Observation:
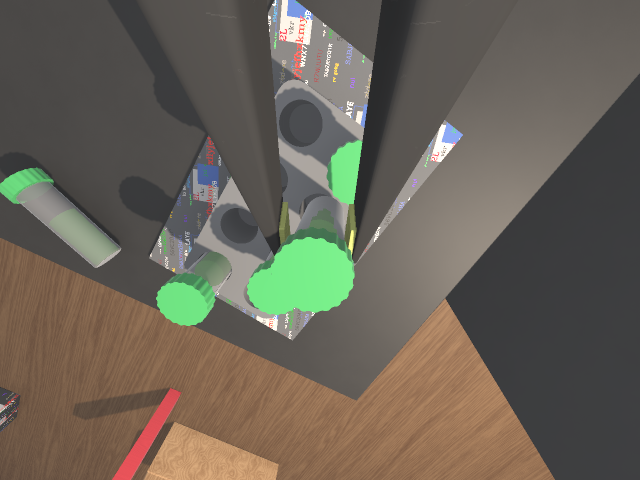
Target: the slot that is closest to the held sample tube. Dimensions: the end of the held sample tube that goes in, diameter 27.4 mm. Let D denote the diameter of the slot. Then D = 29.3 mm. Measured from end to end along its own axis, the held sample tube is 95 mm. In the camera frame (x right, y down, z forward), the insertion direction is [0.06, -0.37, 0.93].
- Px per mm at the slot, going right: 1.3
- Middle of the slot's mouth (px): (318, 212)
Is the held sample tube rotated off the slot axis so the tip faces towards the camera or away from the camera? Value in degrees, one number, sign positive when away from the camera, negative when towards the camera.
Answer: 1.4
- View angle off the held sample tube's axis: 15.7 degrees
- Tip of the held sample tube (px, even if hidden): (324, 214)
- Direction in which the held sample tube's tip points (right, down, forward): [0.07, -0.35, 0.93]
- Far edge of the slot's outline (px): (315, 231)
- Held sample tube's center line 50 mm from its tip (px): (319, 238)
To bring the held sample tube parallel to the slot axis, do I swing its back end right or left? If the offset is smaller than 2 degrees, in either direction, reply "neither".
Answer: neither
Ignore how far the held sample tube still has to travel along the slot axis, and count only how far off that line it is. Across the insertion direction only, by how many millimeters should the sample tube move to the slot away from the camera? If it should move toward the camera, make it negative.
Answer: +2 mm
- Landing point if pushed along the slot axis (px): (325, 211)
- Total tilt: 1.6 degrees
